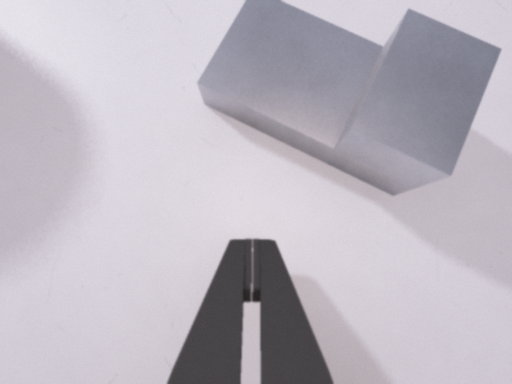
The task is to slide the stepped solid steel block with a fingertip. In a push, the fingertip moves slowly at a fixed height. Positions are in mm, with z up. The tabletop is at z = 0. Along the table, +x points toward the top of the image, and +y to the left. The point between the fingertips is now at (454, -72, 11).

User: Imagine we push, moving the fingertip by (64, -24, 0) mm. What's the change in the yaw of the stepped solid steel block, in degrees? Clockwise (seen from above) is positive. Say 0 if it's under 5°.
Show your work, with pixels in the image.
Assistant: The push goes from (252, 245) to (313, 82).
In the image, it goes mostly up.
The center of mass is at (345, 95). Projected to the push's height, it's at (343, 99).
The push's line passes left of the center of mass.
Pushing up, left of the center of mass, turns it clockwise.
Answer: 24

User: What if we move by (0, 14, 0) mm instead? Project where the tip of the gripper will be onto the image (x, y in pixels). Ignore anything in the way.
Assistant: (212, 245)

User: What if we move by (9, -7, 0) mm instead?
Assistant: (271, 218)

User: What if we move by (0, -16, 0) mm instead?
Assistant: (297, 245)

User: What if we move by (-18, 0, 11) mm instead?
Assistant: (252, 305)
